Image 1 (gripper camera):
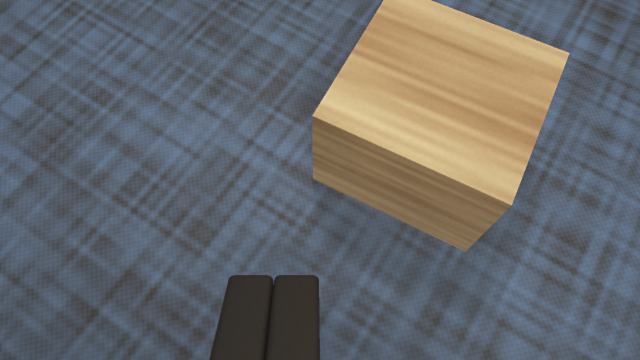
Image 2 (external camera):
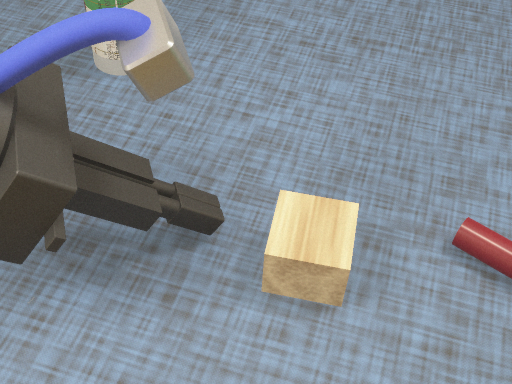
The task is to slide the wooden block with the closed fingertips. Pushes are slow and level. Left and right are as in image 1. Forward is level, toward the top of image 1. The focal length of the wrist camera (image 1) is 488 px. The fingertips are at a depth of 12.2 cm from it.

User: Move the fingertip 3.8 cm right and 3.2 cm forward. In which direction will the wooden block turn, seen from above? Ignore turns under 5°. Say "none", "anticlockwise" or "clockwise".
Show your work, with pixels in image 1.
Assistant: The push goes from (274, 299) to (416, 183).
In image 1, it goes mostly right.
The center of mass is at (429, 121). Projected to the push's height, it's at (426, 131).
The push's line passes below the center of mass.
Pushing right, below the center of mass, turns it counterclockwise.
Answer: anticlockwise
